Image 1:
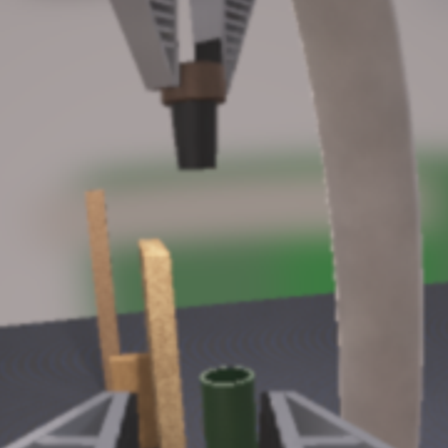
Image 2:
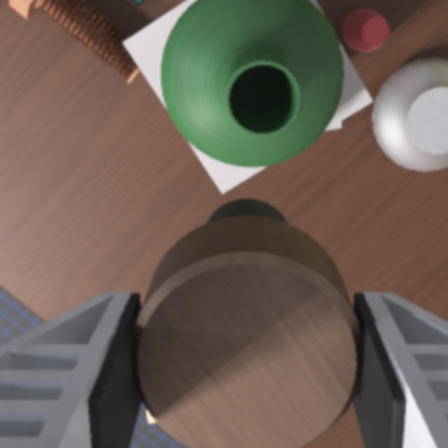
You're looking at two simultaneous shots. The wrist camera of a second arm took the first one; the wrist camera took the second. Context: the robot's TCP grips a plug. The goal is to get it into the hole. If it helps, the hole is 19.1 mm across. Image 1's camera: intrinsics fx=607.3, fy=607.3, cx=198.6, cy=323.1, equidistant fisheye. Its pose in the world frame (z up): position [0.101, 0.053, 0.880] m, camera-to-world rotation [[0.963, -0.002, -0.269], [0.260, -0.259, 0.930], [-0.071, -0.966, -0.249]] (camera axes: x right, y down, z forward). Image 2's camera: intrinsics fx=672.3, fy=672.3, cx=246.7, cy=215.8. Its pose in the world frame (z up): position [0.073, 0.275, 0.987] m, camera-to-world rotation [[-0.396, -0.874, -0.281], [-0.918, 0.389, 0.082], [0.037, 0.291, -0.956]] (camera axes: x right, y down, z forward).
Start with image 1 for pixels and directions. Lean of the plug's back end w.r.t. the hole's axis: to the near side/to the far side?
Far side
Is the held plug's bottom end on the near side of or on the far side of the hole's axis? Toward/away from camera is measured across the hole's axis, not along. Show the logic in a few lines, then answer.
Tip at (197,169), hole at (227,375)
Gap along the axis ≈ 80.6 mm
Pushed straight in, it lands at (211,365)
Its miss has a component of 11.4 px to the far side
Scale that way ≈ 0.79 px/mm
Offset = 11.4 / 0.79 = 14.4 mm
So: Far side
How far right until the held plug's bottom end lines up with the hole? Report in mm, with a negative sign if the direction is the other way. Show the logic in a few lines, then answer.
Tip at (197,169), hole at (227,375)
Gap along the axis ≈ 80.6 mm
Pushed straight in, it lands at (211,365)
Its miss has a component of 15.3 px left
Scale that way ≈ 2.46 px/mm
Offset = 15.3 / 2.46 = 6.2 mm
So: 6.2
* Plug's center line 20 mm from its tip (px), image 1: (194,119)
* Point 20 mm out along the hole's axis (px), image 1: (224,326)
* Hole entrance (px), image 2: (263,99)
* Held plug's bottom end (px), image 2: (247,242)
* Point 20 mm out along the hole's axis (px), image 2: (268,109)
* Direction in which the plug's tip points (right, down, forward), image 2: [0.00, -0.29, 0.96]
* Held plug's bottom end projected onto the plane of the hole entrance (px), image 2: (236,148)
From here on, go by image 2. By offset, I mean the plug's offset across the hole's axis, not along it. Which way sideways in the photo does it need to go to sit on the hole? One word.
right
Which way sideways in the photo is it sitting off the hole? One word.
left
